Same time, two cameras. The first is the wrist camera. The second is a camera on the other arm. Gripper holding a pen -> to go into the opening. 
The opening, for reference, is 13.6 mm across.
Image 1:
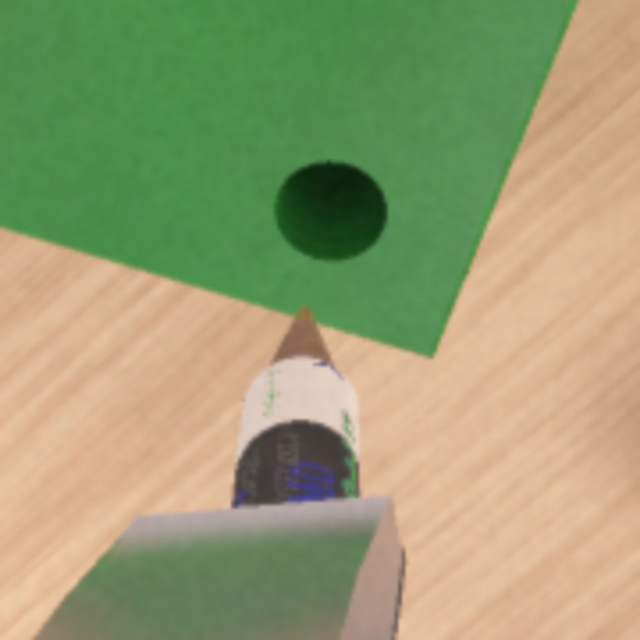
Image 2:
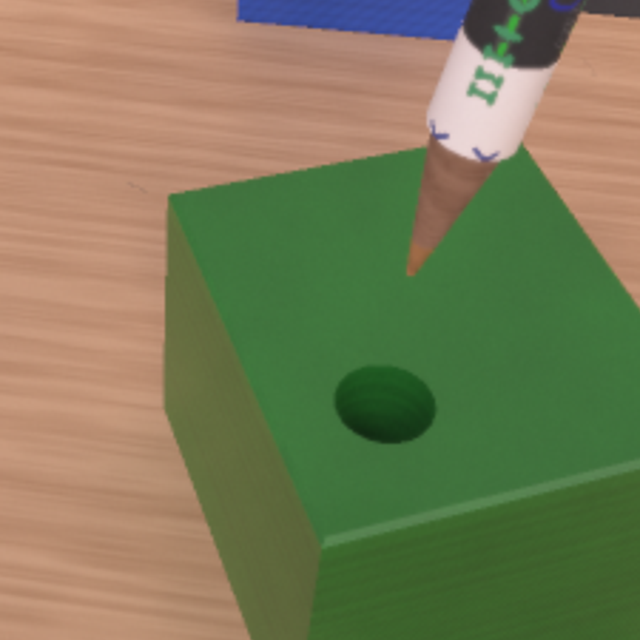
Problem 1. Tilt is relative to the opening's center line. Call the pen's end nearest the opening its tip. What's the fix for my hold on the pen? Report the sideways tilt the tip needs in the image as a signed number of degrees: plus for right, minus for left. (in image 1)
4°
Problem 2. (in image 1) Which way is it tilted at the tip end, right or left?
left
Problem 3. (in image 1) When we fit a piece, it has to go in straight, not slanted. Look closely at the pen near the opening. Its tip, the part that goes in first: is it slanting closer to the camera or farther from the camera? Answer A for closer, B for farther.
B
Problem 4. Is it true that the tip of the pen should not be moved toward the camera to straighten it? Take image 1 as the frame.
No
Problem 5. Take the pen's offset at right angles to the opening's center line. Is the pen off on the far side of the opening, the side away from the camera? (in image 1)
No
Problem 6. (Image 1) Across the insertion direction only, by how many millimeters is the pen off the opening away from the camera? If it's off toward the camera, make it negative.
-1 mm
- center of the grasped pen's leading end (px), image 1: [304, 310]
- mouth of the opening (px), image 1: [331, 211]
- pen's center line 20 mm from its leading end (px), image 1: [300, 394]
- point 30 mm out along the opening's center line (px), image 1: [302, 349]
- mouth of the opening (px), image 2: [384, 403]
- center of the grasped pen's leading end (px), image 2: [410, 273]
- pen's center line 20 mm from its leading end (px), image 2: [462, 151]
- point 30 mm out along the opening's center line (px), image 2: [414, 242]
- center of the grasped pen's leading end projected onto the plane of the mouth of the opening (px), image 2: [387, 398]
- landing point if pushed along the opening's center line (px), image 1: [327, 205]
